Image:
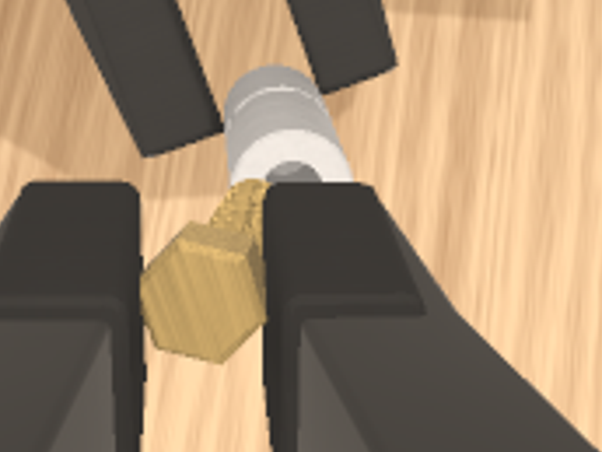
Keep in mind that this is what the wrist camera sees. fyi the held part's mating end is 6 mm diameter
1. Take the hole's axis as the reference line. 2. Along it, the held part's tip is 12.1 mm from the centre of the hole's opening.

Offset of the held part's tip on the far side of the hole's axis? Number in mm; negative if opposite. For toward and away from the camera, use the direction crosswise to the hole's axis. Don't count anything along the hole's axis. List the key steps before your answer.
Tip at [254, 206], hole at [292, 191]
Gap along the axis ≈ 12.1 mm
Pushed straight in, it lands at [249, 171]
Its miss has a component of 26.8 px toward the camera
Scale that way ≈ 8.9 px/mm
Offset = 26.8 / 8.9 = 3.0 mm
=> -3.0

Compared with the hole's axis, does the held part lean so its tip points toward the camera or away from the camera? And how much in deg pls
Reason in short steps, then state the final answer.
Tip at [254, 206]
30 mm back along its center line: [201, 300]
If it were straight, that would be at [271, 324]
The difference has a component of 33.3 px toward the camera
At about 11.75 px/mm, that's 33.3 / 11.75 = 2.8 mm
Its back end leans asin(2.8 / 30) = 5° that way, so its tip points away from the camera
=> 5° away

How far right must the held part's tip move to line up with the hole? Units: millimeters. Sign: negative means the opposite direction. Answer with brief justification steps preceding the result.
Tip at [254, 206], hole at [292, 191]
Gap along the axis ≈ 12.1 mm
Pushed straight in, it lands at [249, 171]
Its miss has a component of 39.2 px left
Scale that way ≈ 9.22 px/mm
Offset = 39.2 / 9.22 = 4.3 mm
=> 4.3

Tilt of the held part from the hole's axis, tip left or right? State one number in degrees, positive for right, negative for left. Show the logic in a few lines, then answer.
Tip at [254, 206]
30 mm back along its center line: [201, 300]
If it were straight, that would be at [271, 324]
The difference has a component of 64.2 px left
At about 12.75 px/mm, that's 64.2 / 12.75 = 5.0 mm
Its back end leans asin(5.0 / 30) = 10° that way, so its tip points right
=> 10

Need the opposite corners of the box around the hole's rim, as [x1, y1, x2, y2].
[261, 161, 323, 220]
